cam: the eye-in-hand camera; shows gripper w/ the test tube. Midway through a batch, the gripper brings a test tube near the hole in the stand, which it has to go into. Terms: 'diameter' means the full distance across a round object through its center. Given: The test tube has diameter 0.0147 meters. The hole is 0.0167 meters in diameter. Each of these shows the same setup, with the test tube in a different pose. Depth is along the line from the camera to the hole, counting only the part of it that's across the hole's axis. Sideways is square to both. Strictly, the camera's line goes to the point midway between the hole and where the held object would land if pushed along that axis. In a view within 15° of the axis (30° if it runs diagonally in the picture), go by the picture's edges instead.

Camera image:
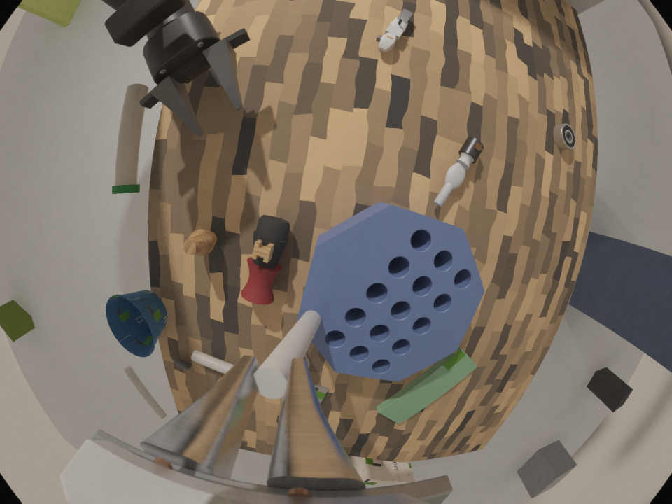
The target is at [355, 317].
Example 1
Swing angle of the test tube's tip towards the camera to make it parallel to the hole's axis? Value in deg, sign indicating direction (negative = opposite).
14
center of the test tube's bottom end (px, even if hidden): [311, 319]
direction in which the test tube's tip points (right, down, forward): [0.07, 0.01, 1.00]
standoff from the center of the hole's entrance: 0.2 cm

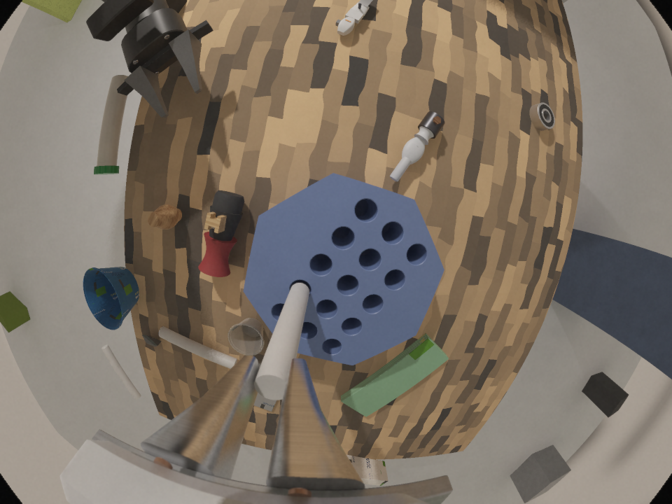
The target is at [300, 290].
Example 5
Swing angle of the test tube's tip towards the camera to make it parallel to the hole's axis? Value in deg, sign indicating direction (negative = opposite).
0
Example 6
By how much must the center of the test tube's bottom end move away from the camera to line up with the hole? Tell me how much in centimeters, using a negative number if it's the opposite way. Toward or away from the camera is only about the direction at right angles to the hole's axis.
0.0
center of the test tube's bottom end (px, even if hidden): [300, 291]
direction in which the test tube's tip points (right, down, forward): [-0.02, -0.23, 0.97]
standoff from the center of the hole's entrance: 0.2 cm

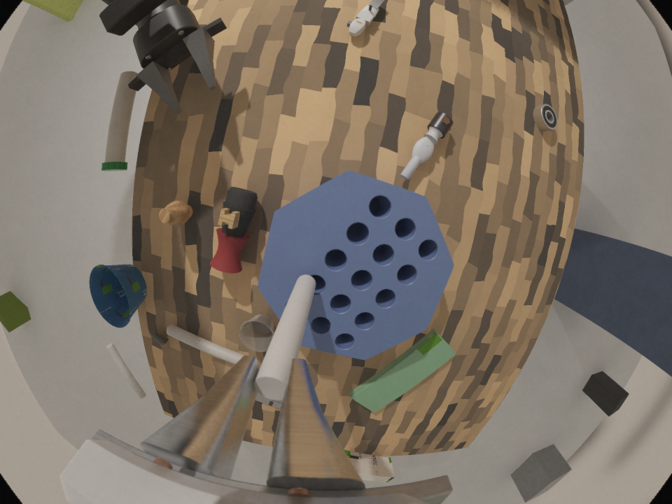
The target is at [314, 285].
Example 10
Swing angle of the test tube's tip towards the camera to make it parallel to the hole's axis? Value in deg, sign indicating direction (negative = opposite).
-5
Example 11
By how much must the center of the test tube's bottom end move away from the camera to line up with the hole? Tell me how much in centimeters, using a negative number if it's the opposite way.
0.3
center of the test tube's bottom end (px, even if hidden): [306, 283]
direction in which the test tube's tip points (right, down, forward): [0.03, -0.30, 0.95]
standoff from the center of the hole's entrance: 0.7 cm

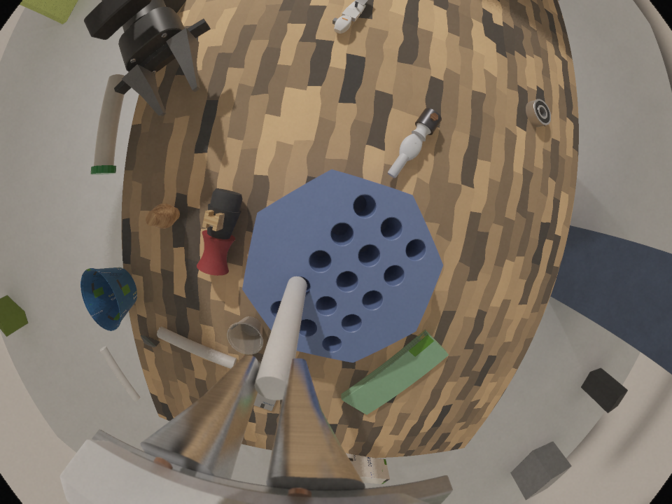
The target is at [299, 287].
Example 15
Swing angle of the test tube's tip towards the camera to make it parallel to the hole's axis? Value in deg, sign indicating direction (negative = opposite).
-3
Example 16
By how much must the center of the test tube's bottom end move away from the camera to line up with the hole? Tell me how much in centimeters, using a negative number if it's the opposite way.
0.2
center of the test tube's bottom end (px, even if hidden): [297, 284]
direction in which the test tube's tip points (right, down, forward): [-0.04, -0.29, 0.96]
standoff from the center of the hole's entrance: 0.2 cm

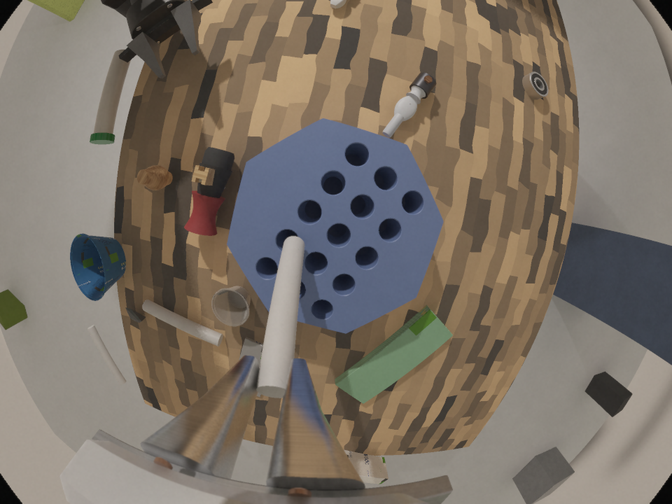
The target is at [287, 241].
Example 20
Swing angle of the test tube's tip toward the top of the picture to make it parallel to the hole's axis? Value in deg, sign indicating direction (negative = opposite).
-25
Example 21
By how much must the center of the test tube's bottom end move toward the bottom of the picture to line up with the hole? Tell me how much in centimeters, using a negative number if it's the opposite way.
-0.1
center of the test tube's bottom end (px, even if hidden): [294, 244]
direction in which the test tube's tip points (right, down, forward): [-0.03, -0.61, 0.79]
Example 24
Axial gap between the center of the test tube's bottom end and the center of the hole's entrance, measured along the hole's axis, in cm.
Unclear from nearly end-on: about 0 to 1.2 cm. A look from the side would settle it.

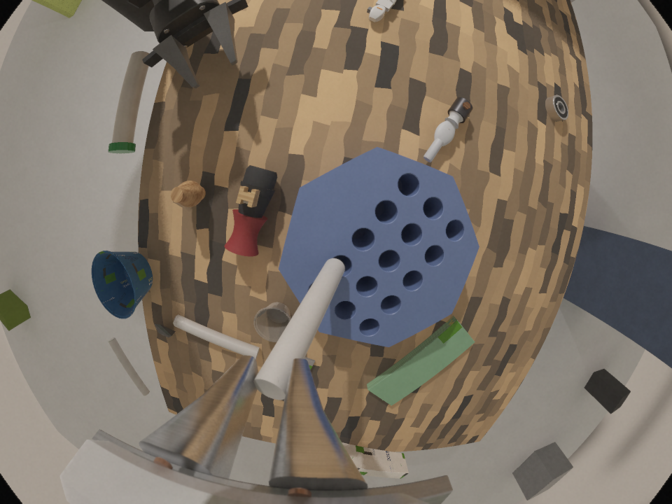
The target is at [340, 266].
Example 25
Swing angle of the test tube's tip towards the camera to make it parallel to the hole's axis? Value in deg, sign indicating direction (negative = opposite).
-12
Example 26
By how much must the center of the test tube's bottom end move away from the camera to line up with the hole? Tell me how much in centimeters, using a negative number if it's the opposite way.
0.2
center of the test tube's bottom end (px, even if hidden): [335, 266]
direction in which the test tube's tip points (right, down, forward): [0.26, -0.44, 0.86]
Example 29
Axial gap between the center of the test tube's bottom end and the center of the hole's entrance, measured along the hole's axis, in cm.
Unclear at this size: about 0 to 1.5 cm. A closer look would settle it.

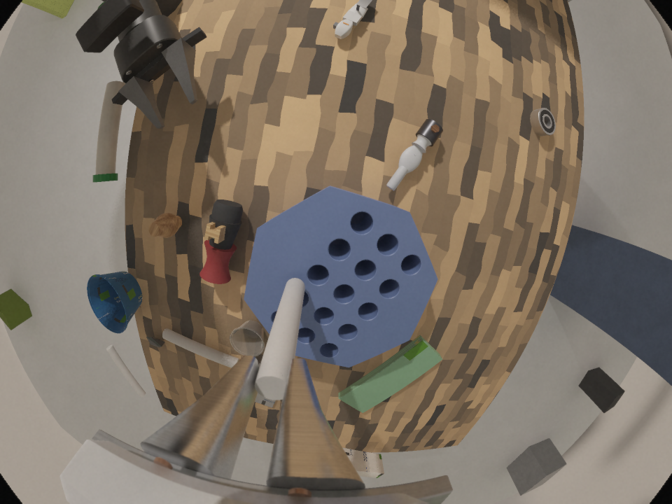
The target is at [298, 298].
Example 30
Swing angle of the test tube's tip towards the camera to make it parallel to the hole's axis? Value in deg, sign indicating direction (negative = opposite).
1
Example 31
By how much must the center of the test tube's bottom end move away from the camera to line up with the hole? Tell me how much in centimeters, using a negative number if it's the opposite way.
1.3
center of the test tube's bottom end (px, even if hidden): [295, 286]
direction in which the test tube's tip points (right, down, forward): [-0.05, -0.27, 0.96]
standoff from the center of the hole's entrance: 0.7 cm

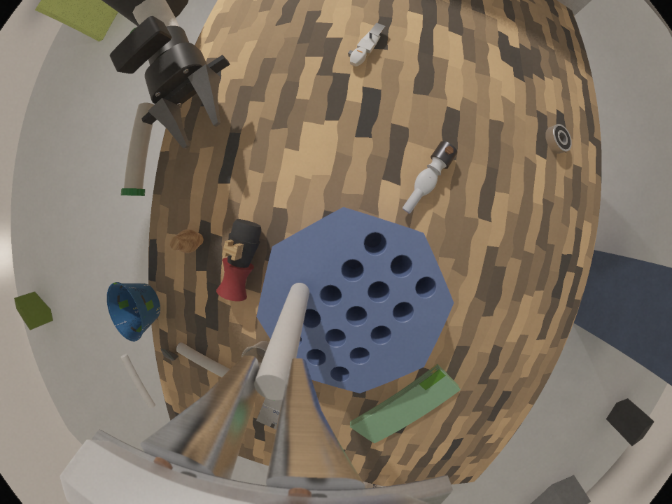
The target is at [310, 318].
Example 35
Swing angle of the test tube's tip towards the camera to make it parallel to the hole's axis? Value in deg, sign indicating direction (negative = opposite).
-1
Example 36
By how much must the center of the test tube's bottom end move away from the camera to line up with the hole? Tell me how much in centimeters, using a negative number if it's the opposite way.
1.7
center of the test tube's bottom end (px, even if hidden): [300, 291]
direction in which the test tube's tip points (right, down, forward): [-0.02, -0.23, 0.97]
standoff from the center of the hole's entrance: 0.4 cm
